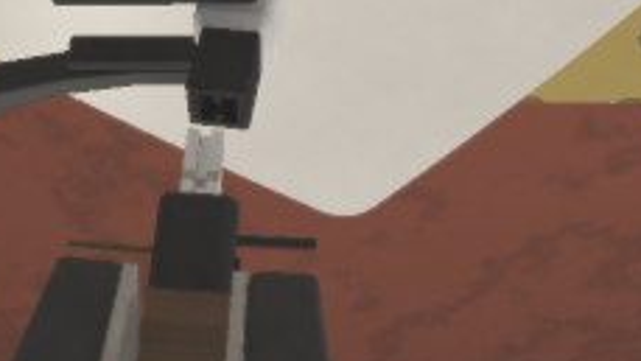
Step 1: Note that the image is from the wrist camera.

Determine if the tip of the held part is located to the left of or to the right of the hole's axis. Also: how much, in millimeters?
Left, 0.5 mm
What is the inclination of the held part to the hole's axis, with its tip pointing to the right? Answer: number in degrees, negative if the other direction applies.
-6
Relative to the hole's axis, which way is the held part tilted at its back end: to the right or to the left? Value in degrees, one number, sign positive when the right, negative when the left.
6
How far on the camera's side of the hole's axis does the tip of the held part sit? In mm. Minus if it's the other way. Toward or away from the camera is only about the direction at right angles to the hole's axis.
2.4
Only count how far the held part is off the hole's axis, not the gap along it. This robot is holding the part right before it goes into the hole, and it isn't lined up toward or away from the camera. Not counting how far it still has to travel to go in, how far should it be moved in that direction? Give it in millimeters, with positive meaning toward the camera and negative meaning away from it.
-2.4 mm
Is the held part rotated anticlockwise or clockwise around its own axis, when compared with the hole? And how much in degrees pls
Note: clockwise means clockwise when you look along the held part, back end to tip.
Unclear from this view: somewhere between 18° clockwise and 14° anticlockwise. A closer look or another angle would help.
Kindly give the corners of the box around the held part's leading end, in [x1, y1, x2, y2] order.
[187, 127, 224, 151]
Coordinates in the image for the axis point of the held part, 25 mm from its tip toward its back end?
(187, 317)
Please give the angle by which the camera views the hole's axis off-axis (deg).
52°
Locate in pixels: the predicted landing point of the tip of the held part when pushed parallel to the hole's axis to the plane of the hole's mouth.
(216, 97)
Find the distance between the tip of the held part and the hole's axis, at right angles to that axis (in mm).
2.5 mm
